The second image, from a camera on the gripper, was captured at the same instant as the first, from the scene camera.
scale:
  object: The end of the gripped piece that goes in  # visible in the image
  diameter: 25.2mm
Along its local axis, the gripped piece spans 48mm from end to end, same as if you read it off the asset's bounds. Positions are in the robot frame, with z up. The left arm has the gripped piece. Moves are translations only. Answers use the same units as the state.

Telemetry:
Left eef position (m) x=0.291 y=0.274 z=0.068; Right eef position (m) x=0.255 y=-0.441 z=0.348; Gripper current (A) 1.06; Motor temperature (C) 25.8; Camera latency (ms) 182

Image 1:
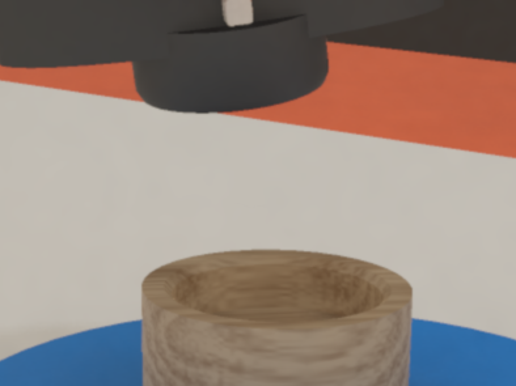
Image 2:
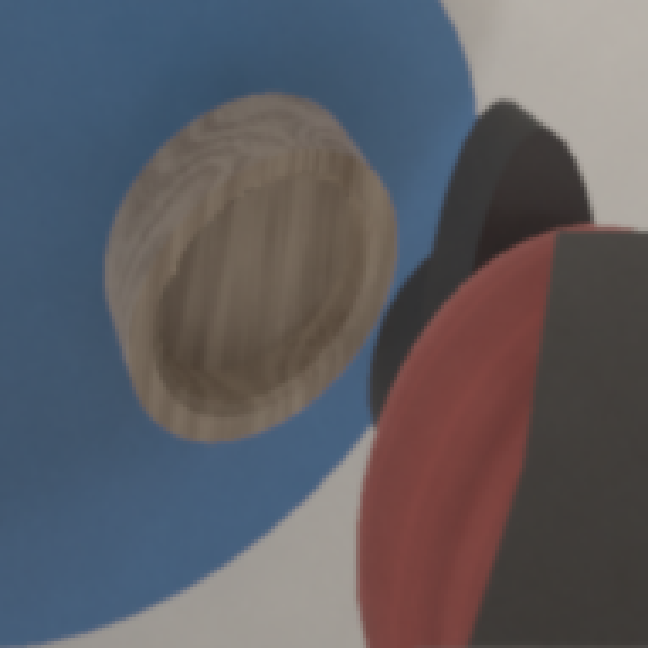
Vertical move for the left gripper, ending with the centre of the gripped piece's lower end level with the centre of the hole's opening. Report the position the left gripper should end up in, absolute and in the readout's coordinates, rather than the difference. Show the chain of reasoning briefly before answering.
Now at x=0.291 y=0.274 z=0.068
Move by x=0.000 y=0.000 z=-0.022
x: 0.291 + 0.000 = 0.291
y: 0.274 + 0.000 = 0.274
z: 0.068 - 0.022 = 0.046
Final answer: x=0.291 y=0.274 z=0.046
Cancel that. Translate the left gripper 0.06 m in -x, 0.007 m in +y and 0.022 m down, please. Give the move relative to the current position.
x=-0.060 y=0.007 z=-0.022
